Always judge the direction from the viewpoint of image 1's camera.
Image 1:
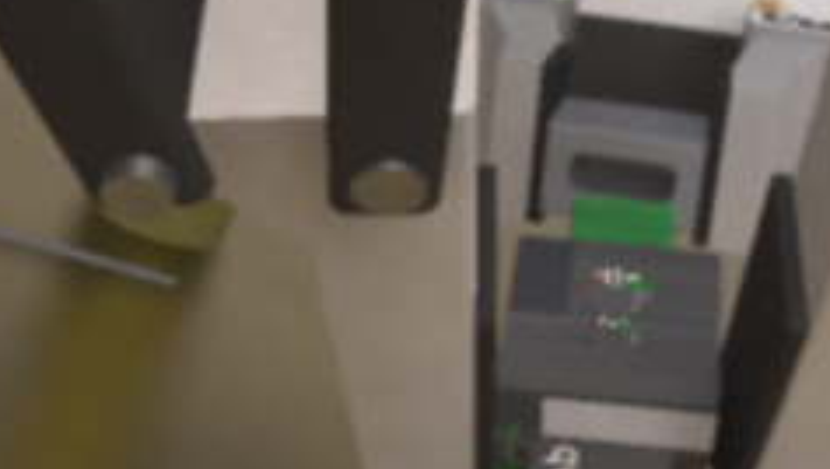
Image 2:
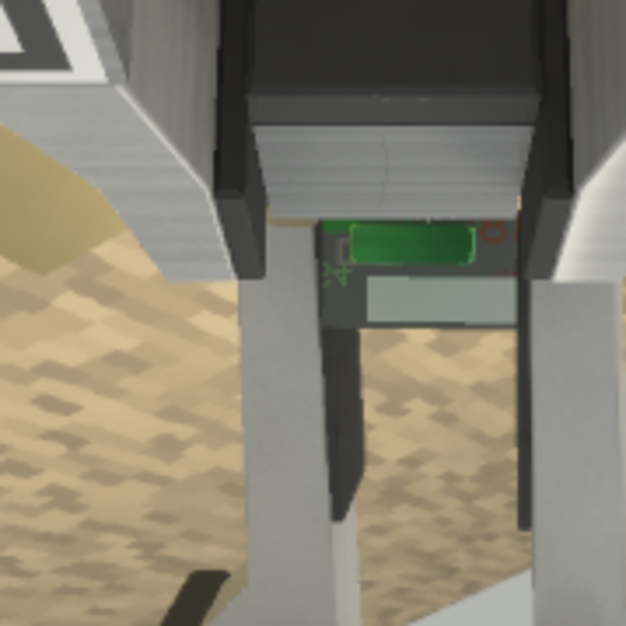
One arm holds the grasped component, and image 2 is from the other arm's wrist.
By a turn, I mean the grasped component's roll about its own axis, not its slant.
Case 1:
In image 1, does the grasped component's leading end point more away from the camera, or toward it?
Away
